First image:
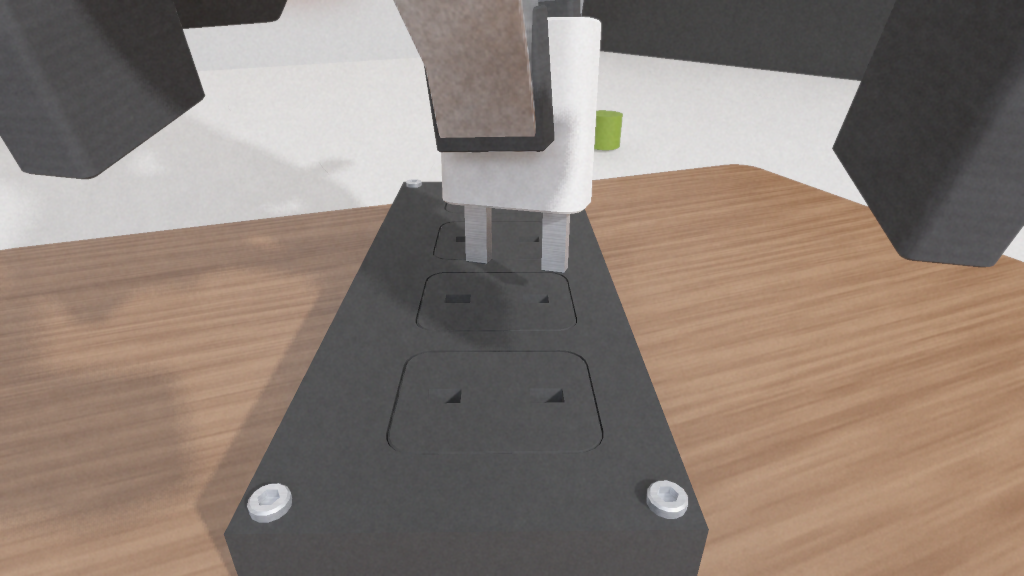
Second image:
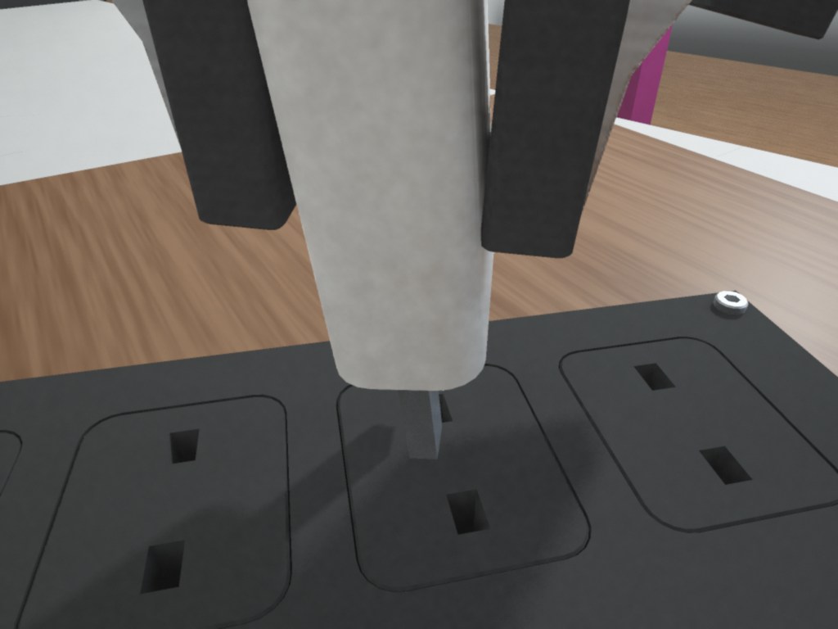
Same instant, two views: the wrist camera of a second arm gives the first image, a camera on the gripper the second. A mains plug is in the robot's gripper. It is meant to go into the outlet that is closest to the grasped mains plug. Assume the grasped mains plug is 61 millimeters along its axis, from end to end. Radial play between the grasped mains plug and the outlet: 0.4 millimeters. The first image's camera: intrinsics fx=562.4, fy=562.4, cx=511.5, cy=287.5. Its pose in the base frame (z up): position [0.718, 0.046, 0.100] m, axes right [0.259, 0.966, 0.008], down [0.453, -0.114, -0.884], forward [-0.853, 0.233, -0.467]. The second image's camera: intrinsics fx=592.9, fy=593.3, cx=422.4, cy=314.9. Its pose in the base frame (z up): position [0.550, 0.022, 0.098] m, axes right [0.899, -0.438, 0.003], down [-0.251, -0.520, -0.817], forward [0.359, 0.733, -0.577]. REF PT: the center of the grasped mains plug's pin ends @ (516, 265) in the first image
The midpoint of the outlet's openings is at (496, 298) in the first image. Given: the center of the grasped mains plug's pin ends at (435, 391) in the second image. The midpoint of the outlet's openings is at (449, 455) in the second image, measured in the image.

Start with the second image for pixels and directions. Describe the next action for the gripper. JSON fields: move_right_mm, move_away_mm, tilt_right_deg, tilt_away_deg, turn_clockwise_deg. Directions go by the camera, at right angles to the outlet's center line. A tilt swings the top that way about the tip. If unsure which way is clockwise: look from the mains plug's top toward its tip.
{"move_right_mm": 2.7, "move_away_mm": -4.8, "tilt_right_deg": 6, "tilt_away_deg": 2, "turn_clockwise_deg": -20}
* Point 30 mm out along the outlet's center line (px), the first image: (496, 196)
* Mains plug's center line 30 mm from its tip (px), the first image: (516, 155)
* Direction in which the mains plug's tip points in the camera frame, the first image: [0.00, 0.93, 0.38]
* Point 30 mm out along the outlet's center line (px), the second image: (456, 303)
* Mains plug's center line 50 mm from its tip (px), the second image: (397, 65)
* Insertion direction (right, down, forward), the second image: [0.00, 0.82, 0.58]
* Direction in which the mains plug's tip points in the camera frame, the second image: [0.10, 0.80, 0.59]
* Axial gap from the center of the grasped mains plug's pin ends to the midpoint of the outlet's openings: 9.6 mm
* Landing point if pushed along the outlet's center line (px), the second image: (434, 433)
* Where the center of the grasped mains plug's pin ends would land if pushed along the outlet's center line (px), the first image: (515, 296)
